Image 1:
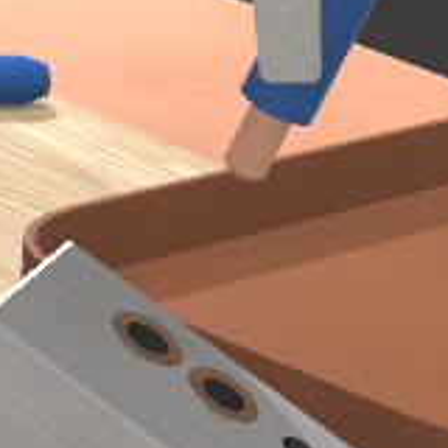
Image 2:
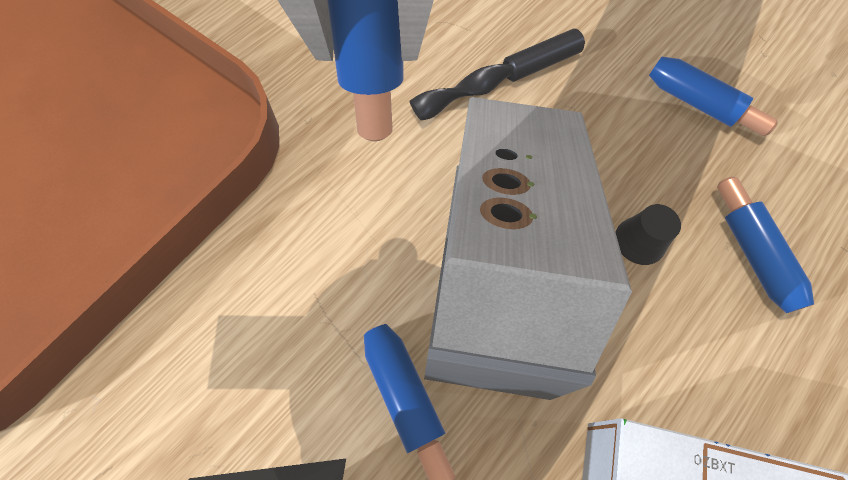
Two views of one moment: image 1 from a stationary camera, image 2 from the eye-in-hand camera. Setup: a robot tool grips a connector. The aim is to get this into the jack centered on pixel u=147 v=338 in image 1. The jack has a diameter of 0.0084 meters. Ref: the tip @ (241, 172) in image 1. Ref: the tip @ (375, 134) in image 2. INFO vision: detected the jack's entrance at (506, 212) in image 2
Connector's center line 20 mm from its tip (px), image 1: (291, 75)
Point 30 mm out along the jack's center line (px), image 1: (238, 204)
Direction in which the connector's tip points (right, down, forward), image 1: [-0.43, 0.83, 0.36]
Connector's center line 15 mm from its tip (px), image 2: (370, 73)
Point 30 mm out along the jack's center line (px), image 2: (532, 105)
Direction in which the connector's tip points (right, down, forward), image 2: [0.00, 0.71, 0.71]
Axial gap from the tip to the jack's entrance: 20.3 mm
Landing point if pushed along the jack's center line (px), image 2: (372, 206)
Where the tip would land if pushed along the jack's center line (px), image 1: (182, 258)
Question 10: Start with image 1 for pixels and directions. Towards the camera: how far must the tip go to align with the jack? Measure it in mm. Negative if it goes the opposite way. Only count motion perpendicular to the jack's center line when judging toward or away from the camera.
35.0
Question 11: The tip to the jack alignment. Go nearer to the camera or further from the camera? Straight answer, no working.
Nearer
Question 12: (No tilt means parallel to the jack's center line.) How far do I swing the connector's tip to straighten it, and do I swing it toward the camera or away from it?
5°, away from the camera
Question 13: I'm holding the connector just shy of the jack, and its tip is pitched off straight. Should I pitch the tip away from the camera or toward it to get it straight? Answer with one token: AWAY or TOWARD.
AWAY
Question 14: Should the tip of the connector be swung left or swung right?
It should be swung left.
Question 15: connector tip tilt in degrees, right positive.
6
